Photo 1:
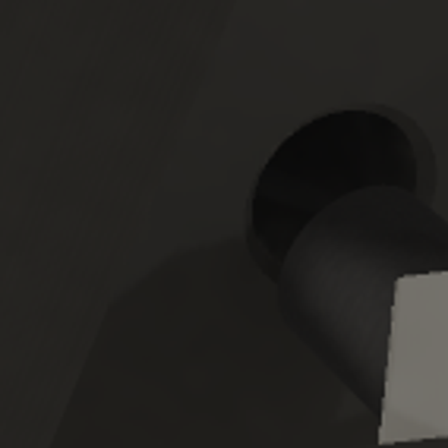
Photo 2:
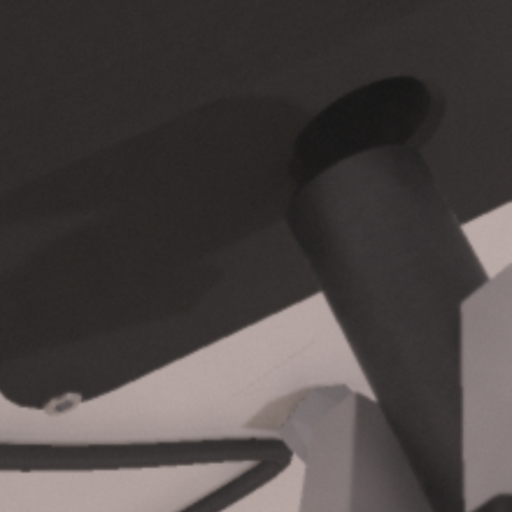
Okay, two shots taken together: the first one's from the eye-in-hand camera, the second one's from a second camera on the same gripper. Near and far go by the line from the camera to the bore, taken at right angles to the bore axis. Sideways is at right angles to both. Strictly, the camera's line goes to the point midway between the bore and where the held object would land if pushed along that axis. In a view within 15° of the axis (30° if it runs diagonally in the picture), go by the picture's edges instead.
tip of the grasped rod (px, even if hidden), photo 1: (346, 257)
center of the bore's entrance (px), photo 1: (343, 200)
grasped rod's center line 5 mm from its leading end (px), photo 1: (374, 281)
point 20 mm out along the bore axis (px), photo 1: (441, 297)
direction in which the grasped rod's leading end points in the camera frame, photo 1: [-0.60, -0.45, 0.66]
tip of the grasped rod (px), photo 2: (347, 175)
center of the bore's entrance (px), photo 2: (368, 135)
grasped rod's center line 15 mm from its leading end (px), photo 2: (402, 280)
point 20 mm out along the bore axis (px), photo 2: (443, 266)
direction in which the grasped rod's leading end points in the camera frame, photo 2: [-0.46, -0.82, 0.34]
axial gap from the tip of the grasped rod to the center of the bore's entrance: 3 mm
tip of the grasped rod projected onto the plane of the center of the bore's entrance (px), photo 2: (335, 154)
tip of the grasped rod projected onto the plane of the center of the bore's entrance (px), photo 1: (331, 241)
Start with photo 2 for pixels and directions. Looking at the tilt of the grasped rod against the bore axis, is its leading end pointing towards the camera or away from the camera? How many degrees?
6 degrees towards
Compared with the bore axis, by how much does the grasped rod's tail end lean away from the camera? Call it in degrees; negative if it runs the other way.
+6
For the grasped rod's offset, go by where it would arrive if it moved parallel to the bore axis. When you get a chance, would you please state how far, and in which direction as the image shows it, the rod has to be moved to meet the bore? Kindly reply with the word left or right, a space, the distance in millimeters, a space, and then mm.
right 5 mm
